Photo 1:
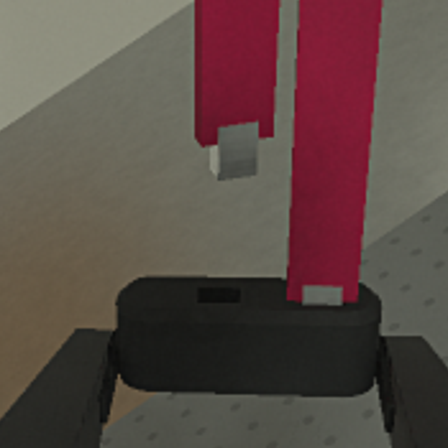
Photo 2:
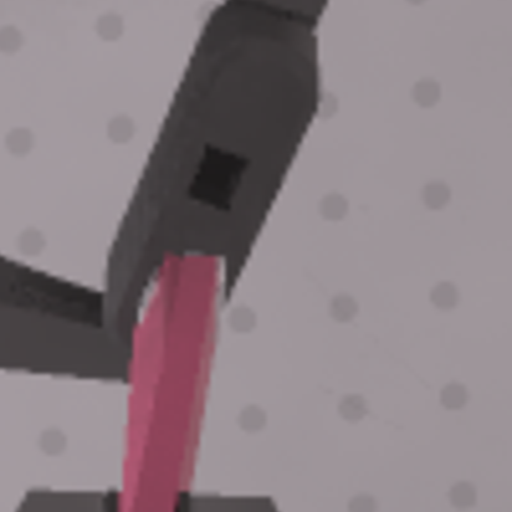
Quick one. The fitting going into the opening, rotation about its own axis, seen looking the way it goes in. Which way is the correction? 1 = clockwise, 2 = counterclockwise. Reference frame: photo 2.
1
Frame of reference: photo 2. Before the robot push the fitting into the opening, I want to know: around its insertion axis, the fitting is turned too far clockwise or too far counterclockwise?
Too far counterclockwise
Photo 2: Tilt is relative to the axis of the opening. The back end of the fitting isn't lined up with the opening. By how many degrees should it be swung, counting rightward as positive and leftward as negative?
+4°
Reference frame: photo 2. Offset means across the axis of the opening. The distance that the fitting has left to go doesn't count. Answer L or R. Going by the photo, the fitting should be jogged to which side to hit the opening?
R
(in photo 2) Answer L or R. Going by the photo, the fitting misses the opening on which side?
L
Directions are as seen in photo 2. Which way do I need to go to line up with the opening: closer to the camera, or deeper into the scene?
Closer to the camera.
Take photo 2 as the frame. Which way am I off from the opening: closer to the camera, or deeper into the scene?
Deeper into the scene.
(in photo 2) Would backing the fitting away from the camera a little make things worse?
Yes
